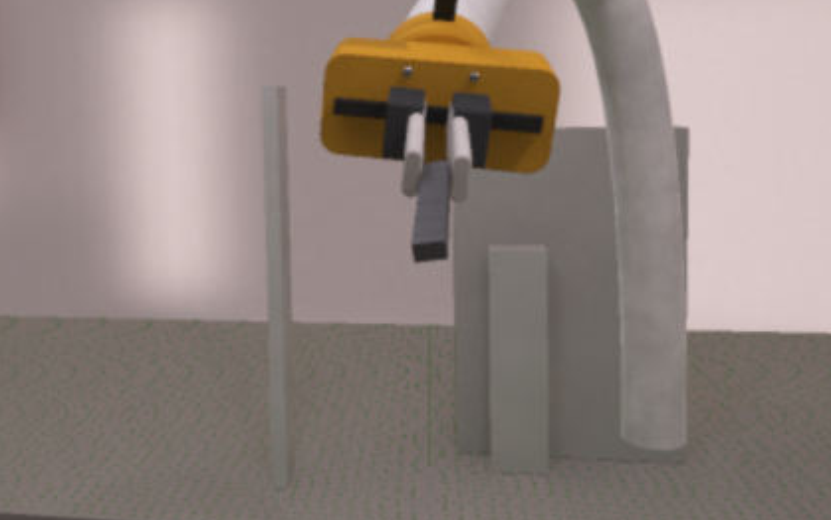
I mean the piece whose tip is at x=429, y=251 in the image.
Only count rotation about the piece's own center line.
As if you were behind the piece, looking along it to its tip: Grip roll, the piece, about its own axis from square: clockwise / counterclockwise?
Clockwise
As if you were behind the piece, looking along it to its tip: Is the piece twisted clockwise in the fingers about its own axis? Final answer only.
Yes
